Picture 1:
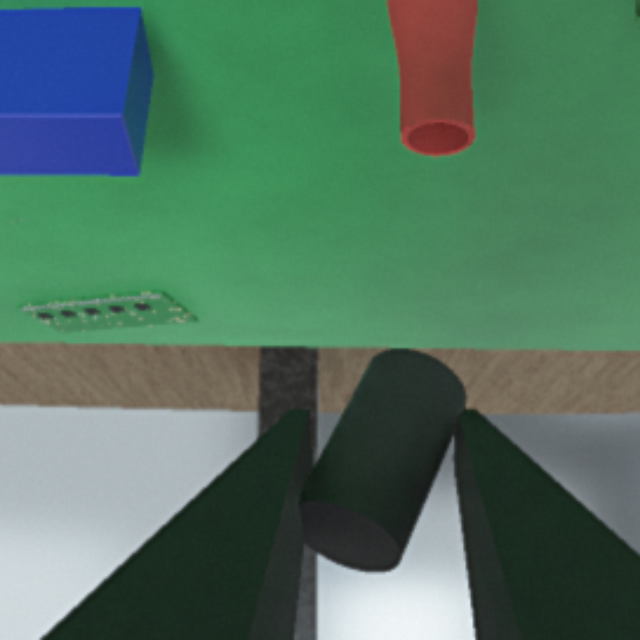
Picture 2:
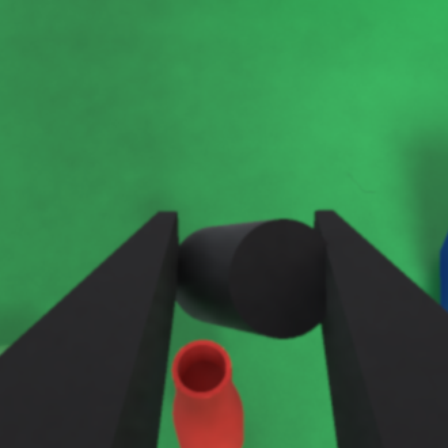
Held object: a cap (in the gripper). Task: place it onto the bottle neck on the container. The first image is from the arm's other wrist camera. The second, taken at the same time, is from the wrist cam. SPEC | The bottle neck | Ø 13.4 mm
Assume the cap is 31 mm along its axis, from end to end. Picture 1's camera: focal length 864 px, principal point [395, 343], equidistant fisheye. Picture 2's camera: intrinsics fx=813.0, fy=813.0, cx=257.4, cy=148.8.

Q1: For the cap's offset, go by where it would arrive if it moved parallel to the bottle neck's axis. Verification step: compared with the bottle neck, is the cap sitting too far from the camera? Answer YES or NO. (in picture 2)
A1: YES
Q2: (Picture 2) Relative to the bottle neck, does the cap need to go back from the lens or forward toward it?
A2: Forward toward the lens, 1.0 mm.
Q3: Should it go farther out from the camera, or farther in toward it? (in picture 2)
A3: Farther in toward the camera, 1.0 mm.
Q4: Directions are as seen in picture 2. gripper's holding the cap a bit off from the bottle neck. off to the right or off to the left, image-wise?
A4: to the right
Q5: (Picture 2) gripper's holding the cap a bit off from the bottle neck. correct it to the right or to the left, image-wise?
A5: to the left
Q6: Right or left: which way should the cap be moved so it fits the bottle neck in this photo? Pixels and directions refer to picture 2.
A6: left
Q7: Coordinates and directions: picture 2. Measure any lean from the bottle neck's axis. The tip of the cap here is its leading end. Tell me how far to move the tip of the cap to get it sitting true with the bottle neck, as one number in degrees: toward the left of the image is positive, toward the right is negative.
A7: -17.8°
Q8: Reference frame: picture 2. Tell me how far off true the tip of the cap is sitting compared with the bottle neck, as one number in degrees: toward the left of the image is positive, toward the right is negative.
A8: 17.8°
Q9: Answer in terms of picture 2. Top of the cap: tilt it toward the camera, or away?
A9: Away
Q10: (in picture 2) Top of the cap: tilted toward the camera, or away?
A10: Toward
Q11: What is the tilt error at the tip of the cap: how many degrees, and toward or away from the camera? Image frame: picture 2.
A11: 28.8° away from the camera
